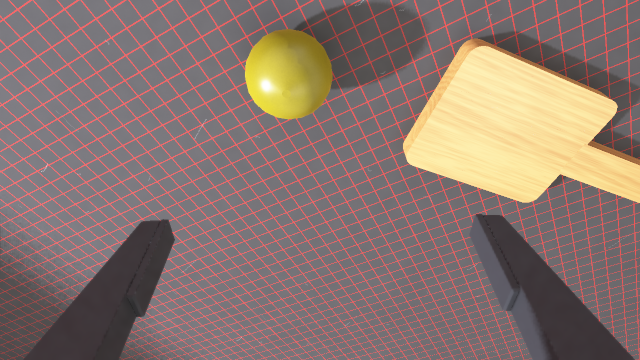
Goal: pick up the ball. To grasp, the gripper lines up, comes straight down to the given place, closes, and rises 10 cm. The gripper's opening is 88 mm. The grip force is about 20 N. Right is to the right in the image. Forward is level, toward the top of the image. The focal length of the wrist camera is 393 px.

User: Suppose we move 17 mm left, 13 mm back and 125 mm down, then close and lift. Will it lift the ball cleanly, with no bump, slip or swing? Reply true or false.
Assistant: true

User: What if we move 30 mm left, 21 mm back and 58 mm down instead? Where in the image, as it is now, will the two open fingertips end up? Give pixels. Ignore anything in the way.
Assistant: [153, 173] and [351, 170]

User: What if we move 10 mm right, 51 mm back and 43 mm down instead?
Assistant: [245, 243] and [436, 240]

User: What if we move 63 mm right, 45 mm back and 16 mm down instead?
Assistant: [368, 283] and [591, 280]
